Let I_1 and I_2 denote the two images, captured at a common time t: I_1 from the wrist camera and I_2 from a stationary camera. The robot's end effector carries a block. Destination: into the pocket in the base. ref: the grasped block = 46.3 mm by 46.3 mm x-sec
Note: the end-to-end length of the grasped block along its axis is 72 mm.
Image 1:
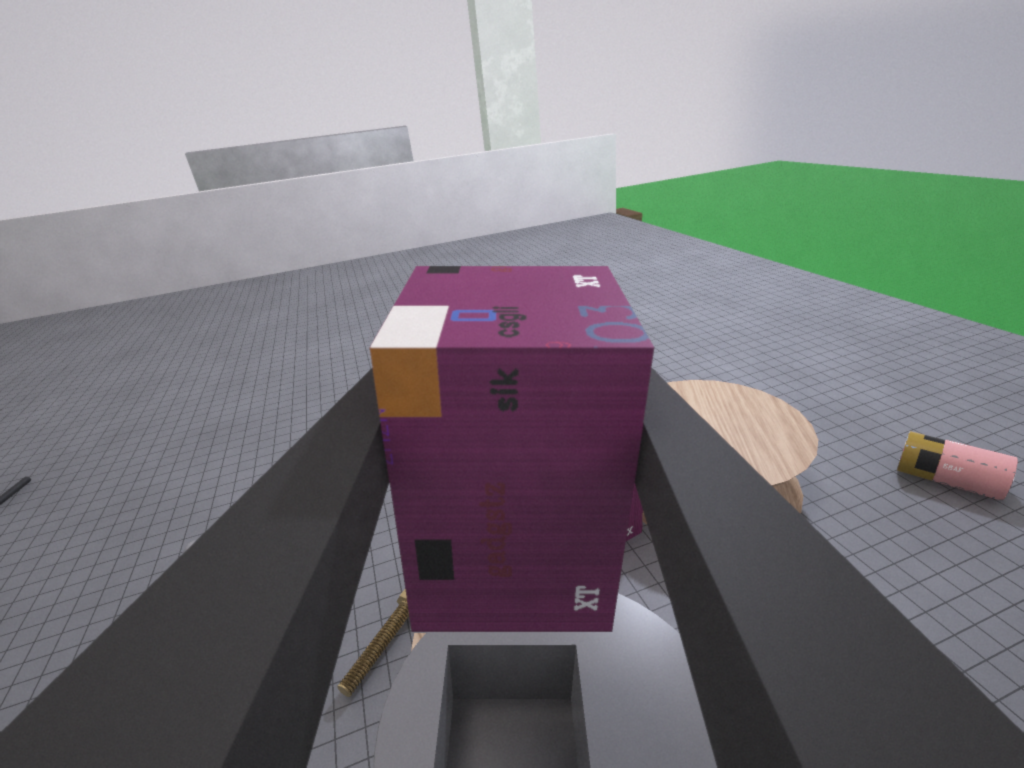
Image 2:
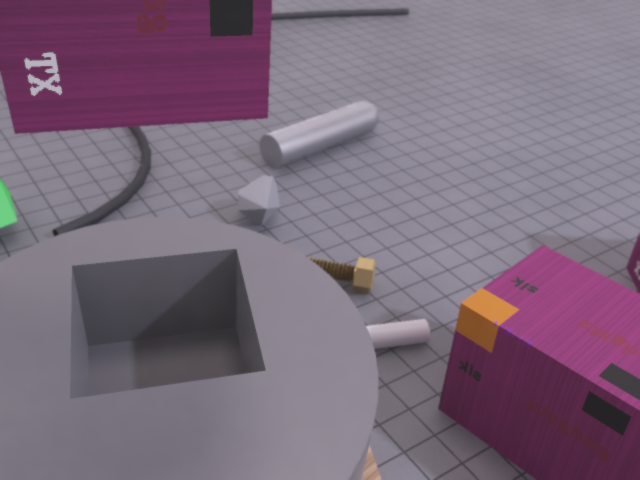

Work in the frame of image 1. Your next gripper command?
It's lined up and straight, so guide it straight in.
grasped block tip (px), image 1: (511, 554)
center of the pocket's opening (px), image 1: (512, 711)
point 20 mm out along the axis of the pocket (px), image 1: (512, 676)
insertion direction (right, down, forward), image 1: [0.00, 0.87, 0.49]
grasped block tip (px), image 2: (139, 68)
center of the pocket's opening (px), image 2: (163, 315)
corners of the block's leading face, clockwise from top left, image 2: (28, 24), (231, 18), (267, 118), (14, 134)
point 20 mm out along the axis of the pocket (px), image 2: (158, 262)
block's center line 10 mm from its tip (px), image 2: (134, 22)
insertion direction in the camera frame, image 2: [-0.08, 0.76, 0.65]
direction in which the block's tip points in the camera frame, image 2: [-0.08, 0.76, 0.65]
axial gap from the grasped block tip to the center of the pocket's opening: 76 mm
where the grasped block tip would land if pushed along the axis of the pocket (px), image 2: (162, 315)
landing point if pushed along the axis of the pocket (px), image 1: (512, 711)
